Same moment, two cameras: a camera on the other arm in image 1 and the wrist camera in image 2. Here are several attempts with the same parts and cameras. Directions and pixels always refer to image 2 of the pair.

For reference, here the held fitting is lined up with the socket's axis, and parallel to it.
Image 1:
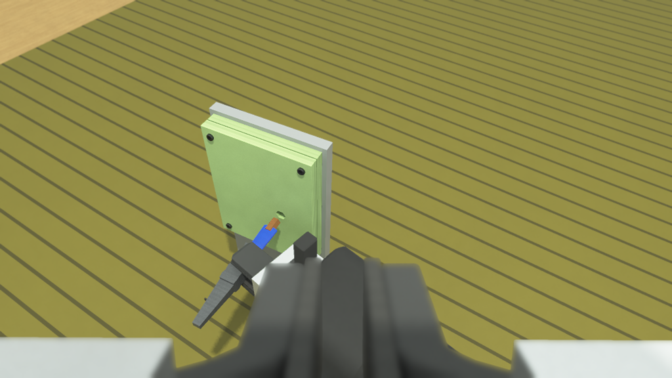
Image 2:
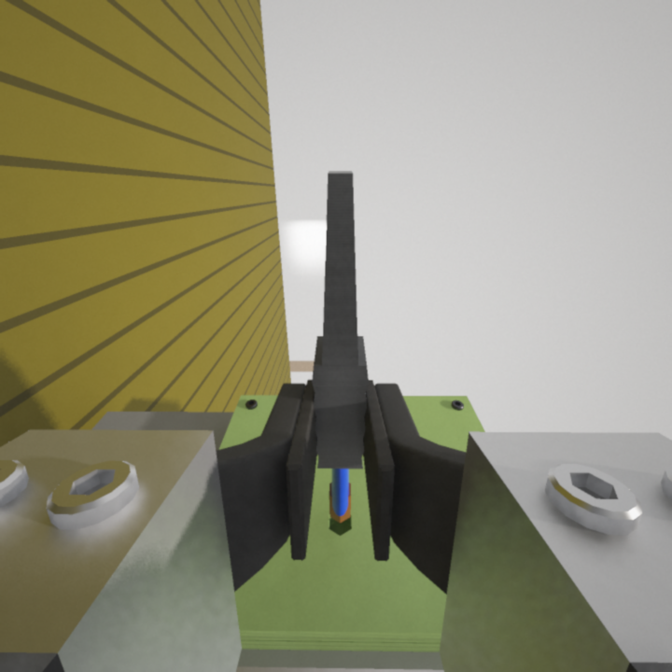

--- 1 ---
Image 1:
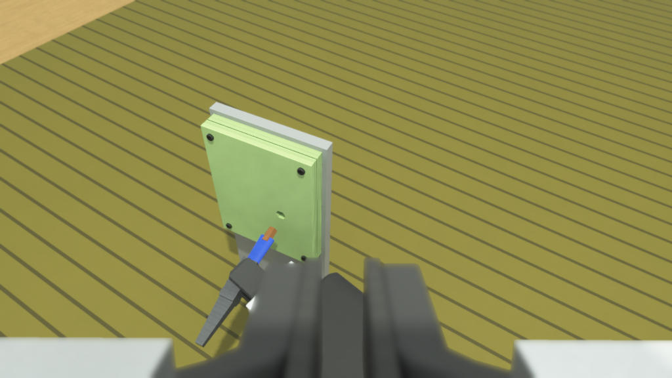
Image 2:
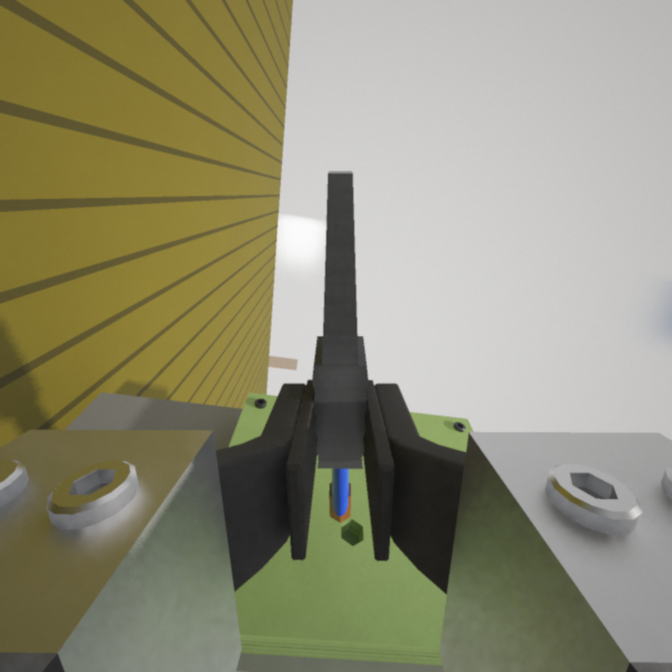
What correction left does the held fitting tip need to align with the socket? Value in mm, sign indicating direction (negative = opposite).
-4.4
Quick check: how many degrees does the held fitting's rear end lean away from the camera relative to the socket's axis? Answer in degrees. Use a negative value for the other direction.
-3
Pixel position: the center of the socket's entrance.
(352, 532)
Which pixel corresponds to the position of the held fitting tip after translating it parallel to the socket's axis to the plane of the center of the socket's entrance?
(335, 528)
